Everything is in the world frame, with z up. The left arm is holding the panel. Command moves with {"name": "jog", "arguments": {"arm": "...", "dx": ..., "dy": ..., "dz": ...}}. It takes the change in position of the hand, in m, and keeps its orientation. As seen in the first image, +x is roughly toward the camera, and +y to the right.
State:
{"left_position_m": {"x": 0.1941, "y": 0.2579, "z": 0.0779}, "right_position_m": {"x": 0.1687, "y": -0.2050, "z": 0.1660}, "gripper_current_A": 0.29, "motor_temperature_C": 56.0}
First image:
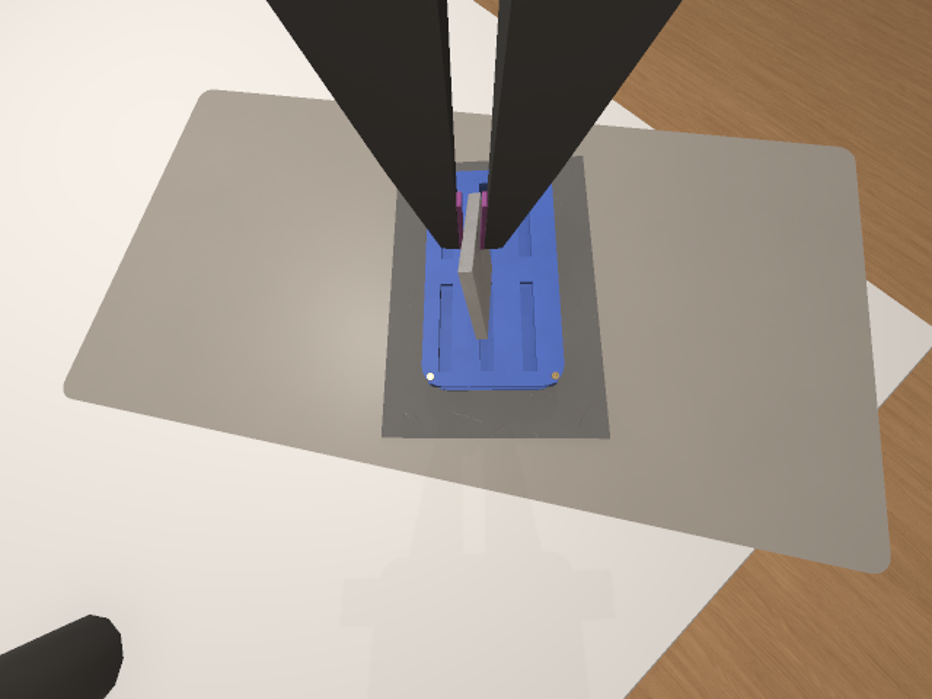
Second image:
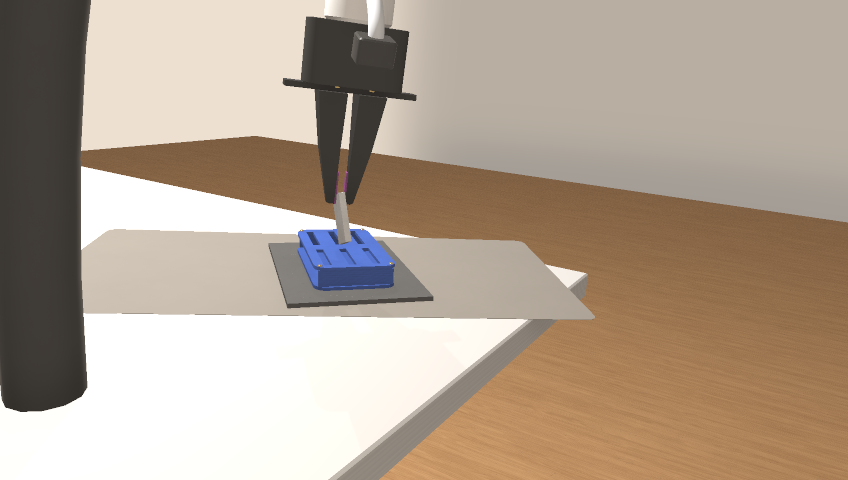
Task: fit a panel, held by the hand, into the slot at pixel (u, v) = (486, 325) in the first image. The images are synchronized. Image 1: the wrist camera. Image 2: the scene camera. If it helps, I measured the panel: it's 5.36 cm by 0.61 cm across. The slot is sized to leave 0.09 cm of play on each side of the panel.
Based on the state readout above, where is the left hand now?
{"x": 0.1941, "y": 0.2579, "z": 0.0779}
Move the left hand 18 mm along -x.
{"name": "jog", "arguments": {"arm": "left", "dx": -0.0180, "dy": 0.0000, "dz": 0.0000}}
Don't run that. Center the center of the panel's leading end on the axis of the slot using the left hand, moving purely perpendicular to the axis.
{"name": "jog", "arguments": {"arm": "left", "dx": 0.0116, "dy": 0.0005, "dz": 0.0000}}
